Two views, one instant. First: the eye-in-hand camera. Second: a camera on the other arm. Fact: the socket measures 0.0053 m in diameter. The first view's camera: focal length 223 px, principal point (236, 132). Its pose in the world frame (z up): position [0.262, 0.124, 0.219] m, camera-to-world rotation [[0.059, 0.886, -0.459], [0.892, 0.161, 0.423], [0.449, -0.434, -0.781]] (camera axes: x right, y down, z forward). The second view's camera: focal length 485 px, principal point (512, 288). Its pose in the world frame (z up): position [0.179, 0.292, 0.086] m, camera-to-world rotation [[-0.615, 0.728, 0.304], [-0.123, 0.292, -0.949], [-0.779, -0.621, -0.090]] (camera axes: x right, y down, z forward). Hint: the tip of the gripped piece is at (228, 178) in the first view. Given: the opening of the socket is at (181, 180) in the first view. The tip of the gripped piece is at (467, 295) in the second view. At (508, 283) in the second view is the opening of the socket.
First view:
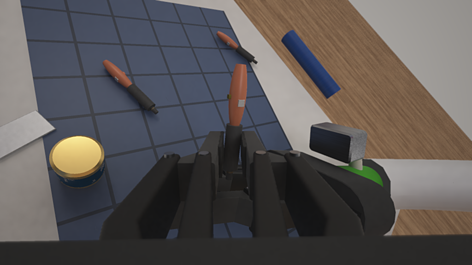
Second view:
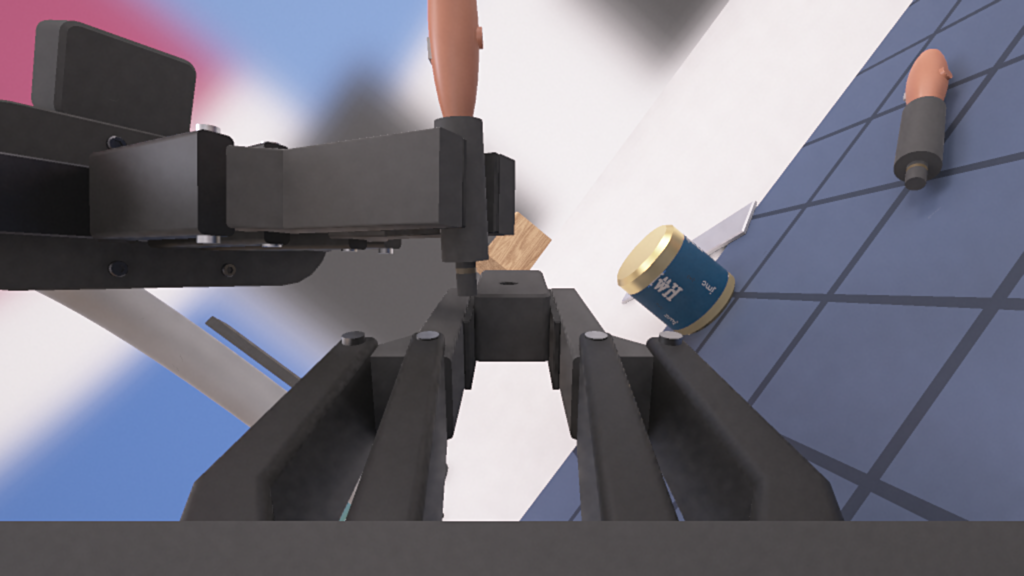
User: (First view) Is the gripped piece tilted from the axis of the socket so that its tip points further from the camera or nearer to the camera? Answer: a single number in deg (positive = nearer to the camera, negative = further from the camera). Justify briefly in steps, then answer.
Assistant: If it were straight, the gripped piece would be seen about 69° from end-on
It's seen about 64° from end-on
Its tail end leans 69 - 64 = 5° nearer to the camera, so its tip points further from the camera
=> -5
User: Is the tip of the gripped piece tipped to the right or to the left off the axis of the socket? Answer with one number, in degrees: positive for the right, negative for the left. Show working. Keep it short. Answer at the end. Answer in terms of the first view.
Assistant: Tip at (228, 178)
50 mm back along its center line: (236, 106)
If it were straight, that would be at (240, 106)
The difference has a component of 4.9 px to the left
At about 1.56 px/mm, that's 4.9 / 1.56 = 3.1 mm
Its tail end leans asin(3.1 / 50) = 4° that way, so its tip points to the right
=> 4
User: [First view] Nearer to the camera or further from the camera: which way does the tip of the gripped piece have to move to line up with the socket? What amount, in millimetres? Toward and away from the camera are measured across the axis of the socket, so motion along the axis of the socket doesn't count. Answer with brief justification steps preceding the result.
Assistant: The first view: tip at (228, 178), socket at (181, 180)
The second view: tip at (467, 295), socket at (508, 283)
Let g be the gap along the axis, d the offset away from the first view's camera, and s the offset to the right in the first view
s ≈ 31.3 mm
In the first view it looks 3.8 mm out along the axis: 0.92 g + 0.39 d - 0.04 s = 3.8
In the second view it looks -9.4 mm across the axis (right is positive): 0.9 d - 0.44 s = -9.4
Solving: g = 3.4 mm, d = 4.9 mm
=> 4.9 mm nearer
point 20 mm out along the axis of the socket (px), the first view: (184, 151)
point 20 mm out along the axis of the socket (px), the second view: (508, 213)
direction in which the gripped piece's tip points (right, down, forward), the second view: [0.04, 0.99, 0.13]
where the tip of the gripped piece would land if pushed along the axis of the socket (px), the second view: (467, 310)
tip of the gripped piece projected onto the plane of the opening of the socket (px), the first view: (228, 183)
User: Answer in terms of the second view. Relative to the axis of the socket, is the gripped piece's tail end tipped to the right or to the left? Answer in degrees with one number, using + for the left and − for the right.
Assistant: 2
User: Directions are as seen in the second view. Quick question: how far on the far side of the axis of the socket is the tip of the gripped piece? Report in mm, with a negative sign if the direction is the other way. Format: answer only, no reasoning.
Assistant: -29.9
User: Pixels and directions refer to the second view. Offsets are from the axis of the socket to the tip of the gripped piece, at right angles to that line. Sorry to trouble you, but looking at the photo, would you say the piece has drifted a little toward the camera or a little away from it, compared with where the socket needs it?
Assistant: toward
